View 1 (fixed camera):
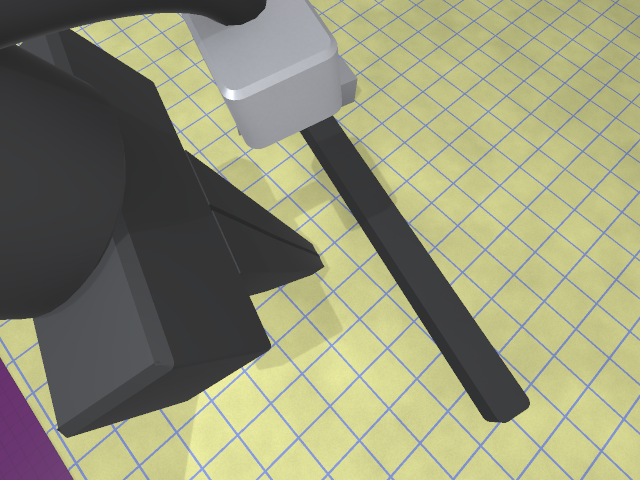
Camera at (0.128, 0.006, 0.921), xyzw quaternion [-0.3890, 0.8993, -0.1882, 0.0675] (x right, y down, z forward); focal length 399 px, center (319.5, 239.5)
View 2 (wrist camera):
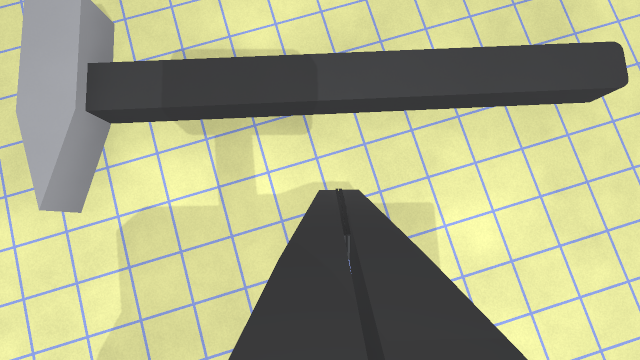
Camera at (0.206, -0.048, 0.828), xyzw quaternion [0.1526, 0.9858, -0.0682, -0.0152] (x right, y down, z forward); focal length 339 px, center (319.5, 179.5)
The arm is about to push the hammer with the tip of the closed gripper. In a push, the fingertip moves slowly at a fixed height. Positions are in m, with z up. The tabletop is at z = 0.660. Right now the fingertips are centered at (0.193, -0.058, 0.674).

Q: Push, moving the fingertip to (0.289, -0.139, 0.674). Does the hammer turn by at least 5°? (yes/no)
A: no
